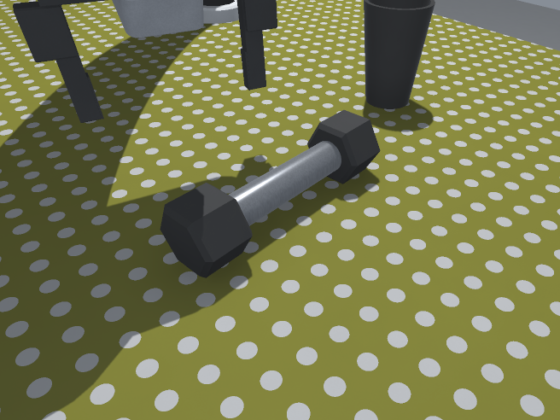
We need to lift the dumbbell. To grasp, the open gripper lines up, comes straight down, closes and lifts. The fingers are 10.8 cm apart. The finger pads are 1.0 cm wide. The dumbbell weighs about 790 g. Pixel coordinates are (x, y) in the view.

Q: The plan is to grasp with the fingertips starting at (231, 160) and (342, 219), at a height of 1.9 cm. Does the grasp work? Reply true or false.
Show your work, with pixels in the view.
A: Way in: clear.
The fingers overlap it by 1.5 cm from their tips.
Width at the pads: 2.3 cm
Once gripped, the pads press on it head-on.
Weight: about 790 g
Center of mass: (283, 183), 0.1 cm horizontally from the middle of where it's gripped
The pads can hold that.
Answer: true
